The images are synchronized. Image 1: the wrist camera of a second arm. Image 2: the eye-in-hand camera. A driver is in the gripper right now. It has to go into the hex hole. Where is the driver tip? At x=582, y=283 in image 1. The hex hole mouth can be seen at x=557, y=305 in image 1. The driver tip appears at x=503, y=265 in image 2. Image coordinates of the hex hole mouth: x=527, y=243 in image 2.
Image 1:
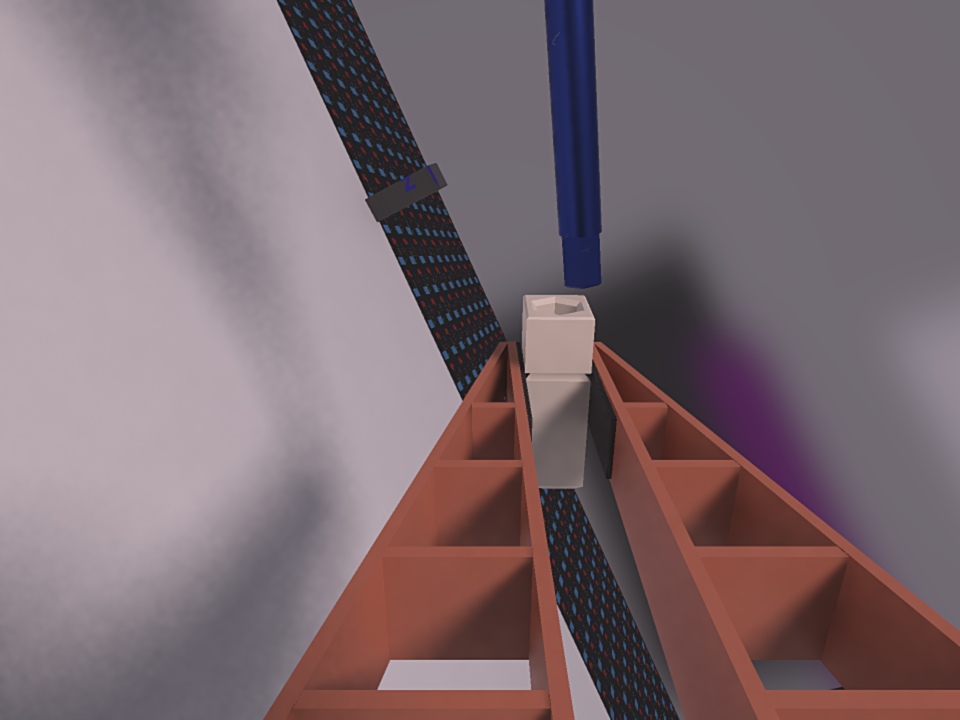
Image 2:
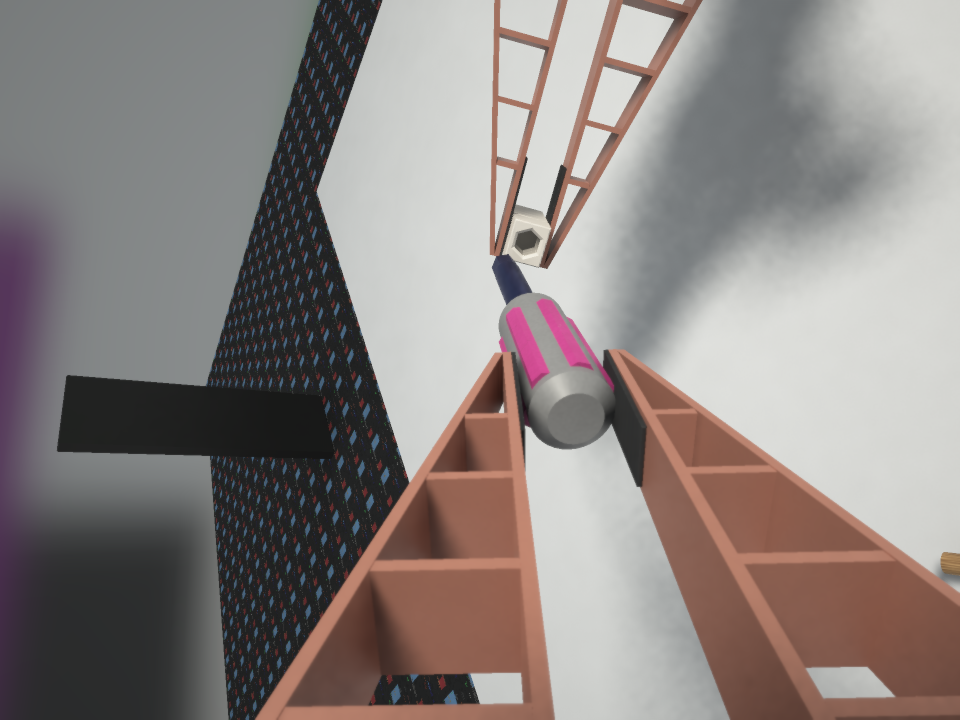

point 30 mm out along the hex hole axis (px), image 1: x=565, y=133
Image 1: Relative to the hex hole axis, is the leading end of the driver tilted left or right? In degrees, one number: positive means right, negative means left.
6
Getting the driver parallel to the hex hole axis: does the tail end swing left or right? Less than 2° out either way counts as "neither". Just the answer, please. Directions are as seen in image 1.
right
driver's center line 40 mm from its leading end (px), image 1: x=571, y=58
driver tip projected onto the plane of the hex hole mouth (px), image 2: x=503, y=263
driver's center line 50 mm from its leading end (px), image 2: x=529, y=319
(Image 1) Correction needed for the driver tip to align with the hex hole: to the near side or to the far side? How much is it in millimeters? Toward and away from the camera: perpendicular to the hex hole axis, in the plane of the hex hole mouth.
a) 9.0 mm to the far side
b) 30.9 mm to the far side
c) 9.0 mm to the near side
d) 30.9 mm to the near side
c
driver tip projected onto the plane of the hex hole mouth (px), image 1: x=582, y=292
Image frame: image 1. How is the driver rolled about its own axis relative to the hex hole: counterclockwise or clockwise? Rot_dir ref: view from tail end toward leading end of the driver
clockwise
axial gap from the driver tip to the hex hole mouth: 1.7 mm
